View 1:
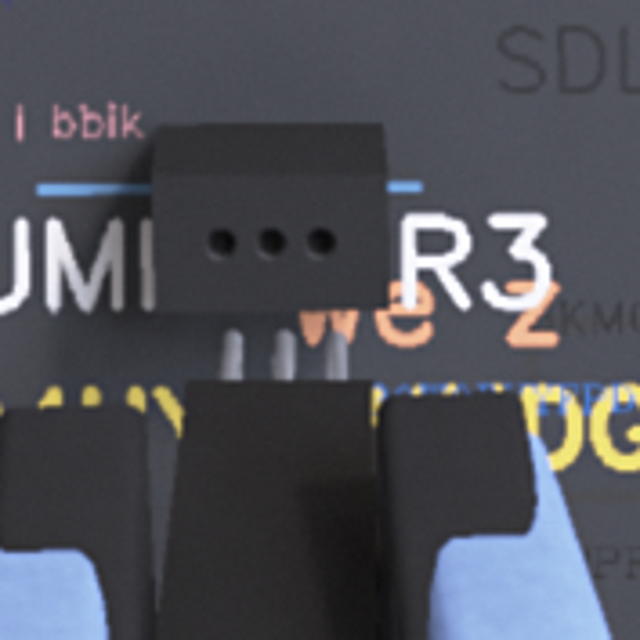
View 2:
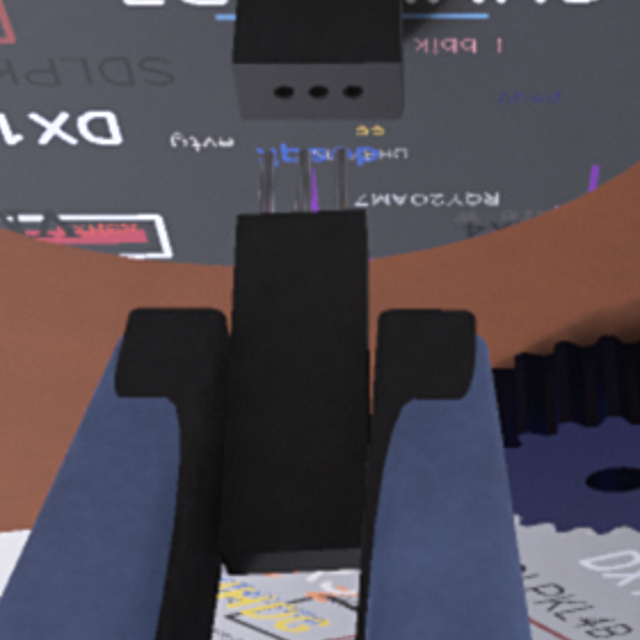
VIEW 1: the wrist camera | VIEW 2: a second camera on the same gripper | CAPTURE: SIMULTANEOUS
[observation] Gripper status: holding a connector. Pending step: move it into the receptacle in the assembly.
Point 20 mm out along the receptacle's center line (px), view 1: x=267, y=438
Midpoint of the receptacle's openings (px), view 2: x=319, y=92
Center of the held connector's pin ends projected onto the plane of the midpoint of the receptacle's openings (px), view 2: x=308, y=77

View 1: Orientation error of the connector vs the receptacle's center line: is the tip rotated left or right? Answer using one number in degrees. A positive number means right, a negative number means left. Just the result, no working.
1

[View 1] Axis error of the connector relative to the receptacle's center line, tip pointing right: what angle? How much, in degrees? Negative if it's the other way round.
1

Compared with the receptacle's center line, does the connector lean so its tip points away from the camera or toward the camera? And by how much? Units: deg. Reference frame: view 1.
5° toward
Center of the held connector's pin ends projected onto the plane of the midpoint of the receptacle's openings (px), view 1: x=284, y=280
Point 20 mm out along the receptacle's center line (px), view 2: x=309, y=335
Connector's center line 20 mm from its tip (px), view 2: x=299, y=404
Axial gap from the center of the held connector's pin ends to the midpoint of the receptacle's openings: 7 mm
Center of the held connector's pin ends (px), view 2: x=304, y=153
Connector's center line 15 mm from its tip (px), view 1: x=275, y=531
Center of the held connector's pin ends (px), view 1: x=284, y=340

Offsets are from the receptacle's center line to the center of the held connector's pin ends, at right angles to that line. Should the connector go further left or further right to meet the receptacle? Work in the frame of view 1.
left

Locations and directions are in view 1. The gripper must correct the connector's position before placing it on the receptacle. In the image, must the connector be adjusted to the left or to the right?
To the left
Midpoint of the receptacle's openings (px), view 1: x=270, y=243

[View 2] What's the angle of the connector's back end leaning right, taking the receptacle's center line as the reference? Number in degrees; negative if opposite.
1
